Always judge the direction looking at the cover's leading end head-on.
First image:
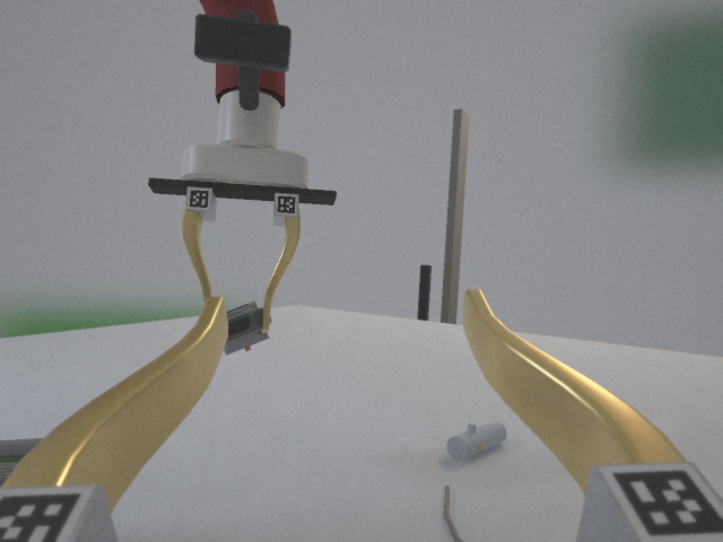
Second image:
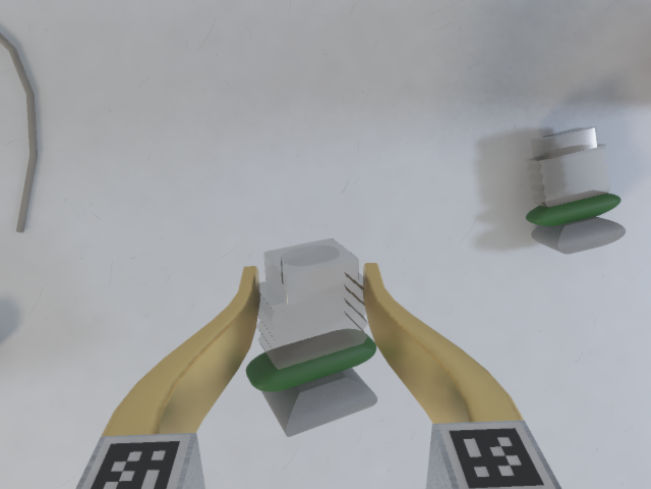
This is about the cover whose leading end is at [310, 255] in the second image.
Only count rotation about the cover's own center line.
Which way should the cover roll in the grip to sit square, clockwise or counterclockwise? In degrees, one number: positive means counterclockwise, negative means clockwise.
-24.1
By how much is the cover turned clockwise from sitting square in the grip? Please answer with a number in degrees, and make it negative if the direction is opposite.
-24.1
